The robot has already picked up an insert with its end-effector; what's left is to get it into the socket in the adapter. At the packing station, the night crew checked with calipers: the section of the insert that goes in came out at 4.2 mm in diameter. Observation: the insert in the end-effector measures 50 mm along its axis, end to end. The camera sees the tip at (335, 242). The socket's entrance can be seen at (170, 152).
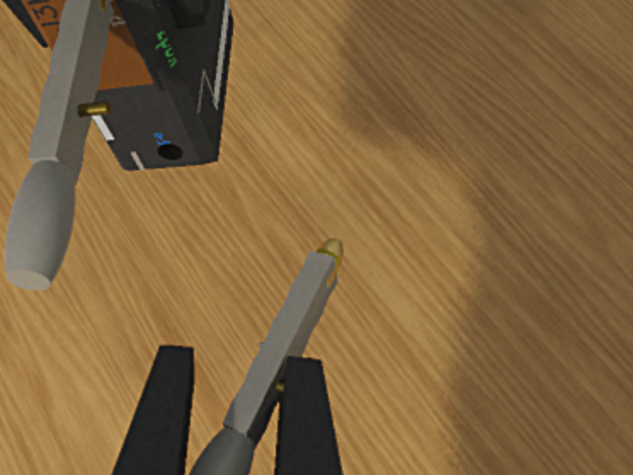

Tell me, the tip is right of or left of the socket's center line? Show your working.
Tip at (335, 242), socket at (170, 152)
Gap along the axis ≈ 21.2 mm
Pushed straight in, it lands at (339, 132)
Its miss has a component of 166.4 px right
Scale that way ≈ 5.78 px/mm
Offset = 166.4 / 5.78 = 28.8 mm
So: Right
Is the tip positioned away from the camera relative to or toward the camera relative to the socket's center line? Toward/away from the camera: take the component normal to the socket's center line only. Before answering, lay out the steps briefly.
Tip at (335, 242), socket at (170, 152)
Gap along the axis ≈ 21.2 mm
Pushed straight in, it lands at (339, 132)
Its miss has a component of 32.4 px toward the camera
Scale that way ≈ 3.57 px/mm
Offset = 32.4 / 3.57 = 9.1 mm
So: Toward
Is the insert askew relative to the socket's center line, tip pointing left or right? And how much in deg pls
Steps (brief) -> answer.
Tip at (335, 242)
30 mm back along its center line: (253, 407)
If it were straight, that would be at (329, 430)
The difference has a component of 77.7 px left
At about 7.23 px/mm, that's 77.7 / 7.23 = 10.7 mm
Its tail end leans asin(10.7 / 30) = 21° that way, so its tip points right
So: Right, 21°
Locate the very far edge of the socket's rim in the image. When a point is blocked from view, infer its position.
(170, 159)
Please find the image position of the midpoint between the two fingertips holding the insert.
(238, 365)
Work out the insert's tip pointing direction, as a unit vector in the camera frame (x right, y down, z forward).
[0.46, -0.80, 0.39]
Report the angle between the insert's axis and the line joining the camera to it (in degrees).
58°
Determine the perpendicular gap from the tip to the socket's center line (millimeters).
30.2 mm
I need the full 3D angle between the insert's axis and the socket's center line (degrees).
21°
